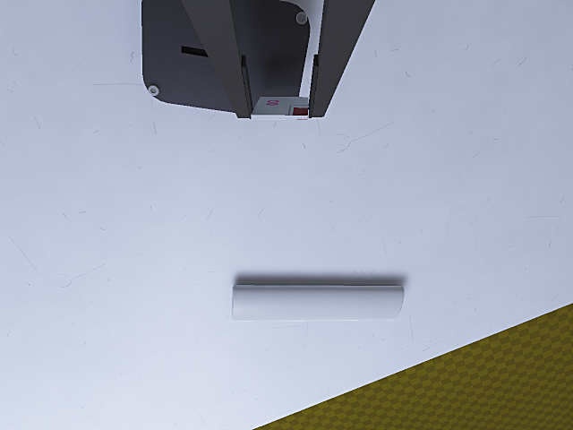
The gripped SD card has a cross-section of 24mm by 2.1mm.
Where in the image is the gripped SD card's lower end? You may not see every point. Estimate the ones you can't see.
(284, 98)
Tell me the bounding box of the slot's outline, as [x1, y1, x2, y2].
[181, 45, 234, 61]
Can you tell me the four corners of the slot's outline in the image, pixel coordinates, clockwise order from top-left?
(181, 45), (234, 54), (233, 61), (181, 52)
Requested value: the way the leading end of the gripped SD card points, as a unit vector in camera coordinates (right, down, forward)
[0.06, -0.51, 0.85]
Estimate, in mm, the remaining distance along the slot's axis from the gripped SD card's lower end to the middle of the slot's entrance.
Unclear when looking along the axis: about 0 to 15 mm. A side view would settle it.
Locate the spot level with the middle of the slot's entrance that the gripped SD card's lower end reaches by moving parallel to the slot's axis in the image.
(282, 94)
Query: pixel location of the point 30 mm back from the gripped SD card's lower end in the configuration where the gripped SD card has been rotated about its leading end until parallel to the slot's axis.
(291, 113)
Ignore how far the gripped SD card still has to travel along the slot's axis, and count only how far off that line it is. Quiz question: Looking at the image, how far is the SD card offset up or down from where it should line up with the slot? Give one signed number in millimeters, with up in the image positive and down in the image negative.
-20.1 mm
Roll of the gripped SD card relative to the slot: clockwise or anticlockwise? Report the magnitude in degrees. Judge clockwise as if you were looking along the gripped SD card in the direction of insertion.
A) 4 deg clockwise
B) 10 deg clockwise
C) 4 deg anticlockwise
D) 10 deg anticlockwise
D
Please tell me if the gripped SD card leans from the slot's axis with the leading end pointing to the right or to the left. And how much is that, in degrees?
right, 10 deg
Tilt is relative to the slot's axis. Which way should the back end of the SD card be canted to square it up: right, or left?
It should be canted right.
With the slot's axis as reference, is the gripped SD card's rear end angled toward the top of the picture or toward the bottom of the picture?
down
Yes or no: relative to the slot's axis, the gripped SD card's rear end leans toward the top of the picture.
no
